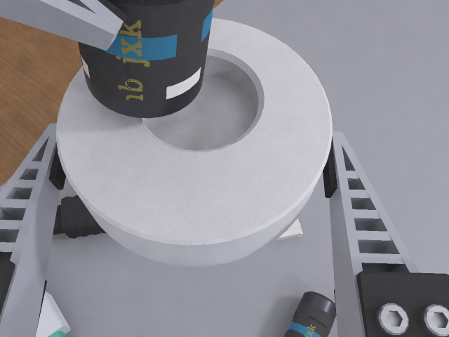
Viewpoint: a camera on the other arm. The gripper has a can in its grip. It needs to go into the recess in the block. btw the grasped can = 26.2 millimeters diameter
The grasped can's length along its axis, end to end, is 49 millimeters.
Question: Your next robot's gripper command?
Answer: Swing the can's tail end 7.6 deg left, pivoting on its leading end. Move the can 12 mm right and 5 mm to the near side. Then guide it straight in.
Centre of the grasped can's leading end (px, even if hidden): (145, 78)
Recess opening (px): (198, 96)
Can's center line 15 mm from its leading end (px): (144, 25)
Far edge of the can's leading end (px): (142, 45)
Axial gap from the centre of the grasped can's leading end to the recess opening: 2 mm
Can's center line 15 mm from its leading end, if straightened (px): (134, 28)
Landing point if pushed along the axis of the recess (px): (146, 83)
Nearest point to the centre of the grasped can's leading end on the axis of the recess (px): (198, 90)
